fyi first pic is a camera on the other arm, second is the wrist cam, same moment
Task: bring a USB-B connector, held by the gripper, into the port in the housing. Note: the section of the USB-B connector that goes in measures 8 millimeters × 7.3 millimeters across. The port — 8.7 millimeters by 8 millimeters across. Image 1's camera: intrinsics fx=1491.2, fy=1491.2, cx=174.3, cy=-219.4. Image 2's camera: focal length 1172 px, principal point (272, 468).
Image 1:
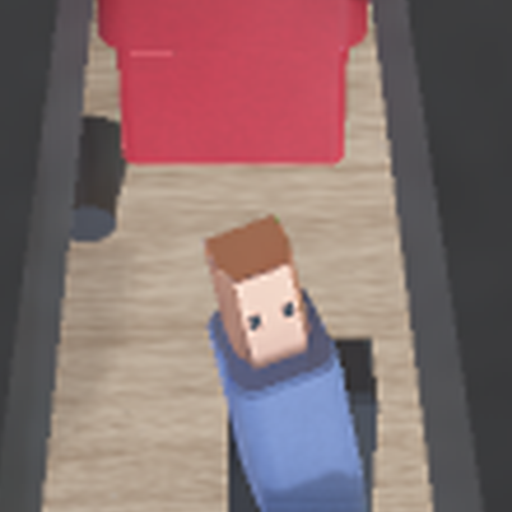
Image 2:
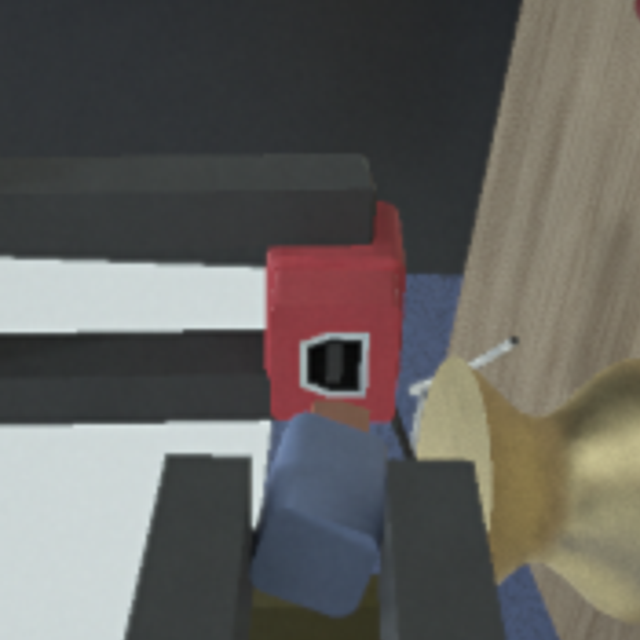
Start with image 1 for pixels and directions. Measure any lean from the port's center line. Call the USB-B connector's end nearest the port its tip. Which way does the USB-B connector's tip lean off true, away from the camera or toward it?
Away

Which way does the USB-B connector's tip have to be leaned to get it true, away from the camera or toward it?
Toward

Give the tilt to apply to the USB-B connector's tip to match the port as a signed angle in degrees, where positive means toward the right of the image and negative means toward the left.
+10°

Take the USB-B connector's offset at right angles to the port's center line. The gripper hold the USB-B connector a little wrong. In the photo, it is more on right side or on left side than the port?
Right side

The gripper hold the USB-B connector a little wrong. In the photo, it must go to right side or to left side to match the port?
Left side

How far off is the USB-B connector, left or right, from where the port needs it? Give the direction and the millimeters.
1.6 mm right
